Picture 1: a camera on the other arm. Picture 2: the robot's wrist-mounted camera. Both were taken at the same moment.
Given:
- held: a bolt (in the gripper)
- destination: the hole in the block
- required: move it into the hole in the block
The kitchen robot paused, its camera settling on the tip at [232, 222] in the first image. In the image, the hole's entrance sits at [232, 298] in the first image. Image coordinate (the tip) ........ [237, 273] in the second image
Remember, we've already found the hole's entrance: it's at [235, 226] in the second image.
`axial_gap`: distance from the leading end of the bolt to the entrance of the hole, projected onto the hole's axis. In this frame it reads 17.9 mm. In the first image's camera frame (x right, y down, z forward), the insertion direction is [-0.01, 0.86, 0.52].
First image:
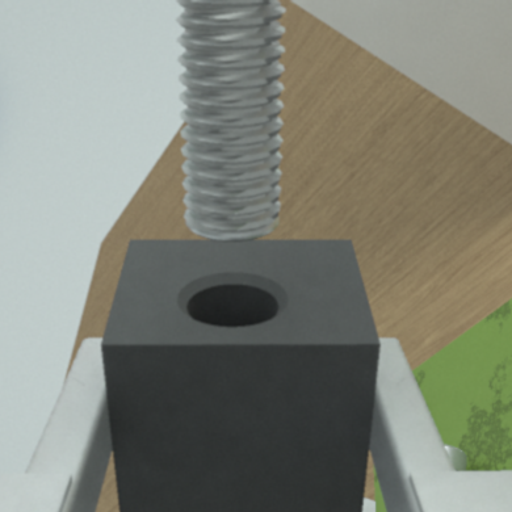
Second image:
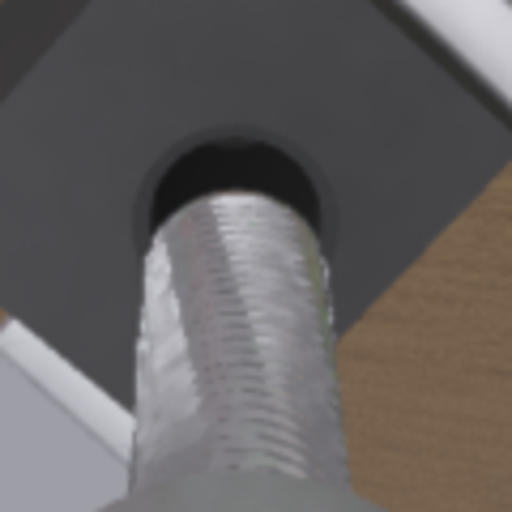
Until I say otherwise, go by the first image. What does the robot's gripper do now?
It's lined up and straight, so push it straight in.
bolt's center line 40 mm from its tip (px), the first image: [230, 18]
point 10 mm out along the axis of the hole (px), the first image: [232, 257]
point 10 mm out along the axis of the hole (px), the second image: [236, 252]
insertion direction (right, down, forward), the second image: [-0.02, -0.38, 0.92]
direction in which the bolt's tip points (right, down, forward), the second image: [-0.02, -0.38, 0.92]
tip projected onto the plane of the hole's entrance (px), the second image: [236, 226]
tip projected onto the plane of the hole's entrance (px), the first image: [233, 298]
